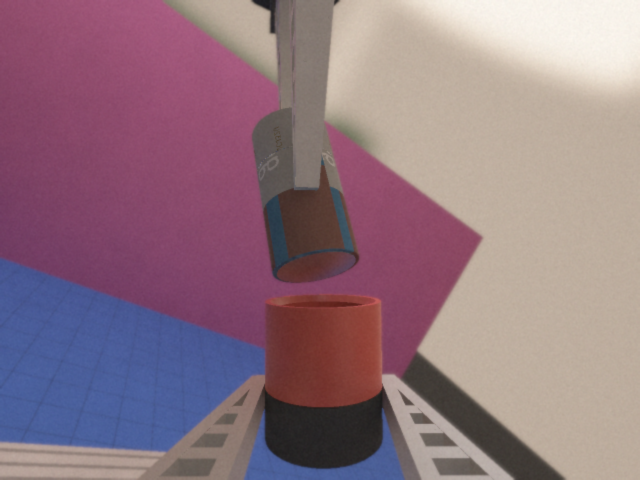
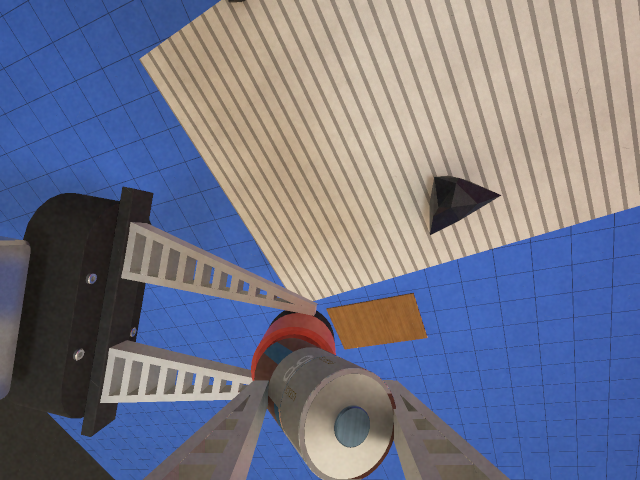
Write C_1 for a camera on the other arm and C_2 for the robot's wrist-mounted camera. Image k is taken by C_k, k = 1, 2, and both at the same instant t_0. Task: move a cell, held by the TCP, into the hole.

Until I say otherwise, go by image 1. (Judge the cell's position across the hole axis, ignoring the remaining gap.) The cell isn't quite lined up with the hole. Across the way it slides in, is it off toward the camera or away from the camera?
toward

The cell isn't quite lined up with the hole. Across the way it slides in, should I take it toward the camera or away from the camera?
away

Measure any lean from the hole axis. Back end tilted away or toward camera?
away

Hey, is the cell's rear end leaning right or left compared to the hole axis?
Left

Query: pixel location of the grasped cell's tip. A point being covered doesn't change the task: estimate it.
(316, 268)

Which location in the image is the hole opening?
(322, 300)

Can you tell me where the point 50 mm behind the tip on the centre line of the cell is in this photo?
(289, 134)

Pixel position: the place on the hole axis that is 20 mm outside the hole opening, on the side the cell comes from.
(322, 232)

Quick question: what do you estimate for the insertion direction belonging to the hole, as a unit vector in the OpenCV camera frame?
[0.01, 1.00, -0.05]

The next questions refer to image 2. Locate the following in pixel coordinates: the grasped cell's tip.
(289, 374)

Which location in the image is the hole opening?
(294, 369)

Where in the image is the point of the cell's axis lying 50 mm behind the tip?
(351, 425)

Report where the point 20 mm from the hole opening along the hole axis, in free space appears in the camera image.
(289, 392)

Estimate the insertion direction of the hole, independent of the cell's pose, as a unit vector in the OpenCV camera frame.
[0.01, -0.02, 1.00]

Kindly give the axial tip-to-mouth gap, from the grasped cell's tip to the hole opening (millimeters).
9.4 mm

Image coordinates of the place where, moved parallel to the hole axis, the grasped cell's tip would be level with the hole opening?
(291, 364)

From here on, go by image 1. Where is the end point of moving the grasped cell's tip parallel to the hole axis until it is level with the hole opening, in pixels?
(316, 300)

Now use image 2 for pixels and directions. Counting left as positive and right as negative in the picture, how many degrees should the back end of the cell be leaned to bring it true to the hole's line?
20°
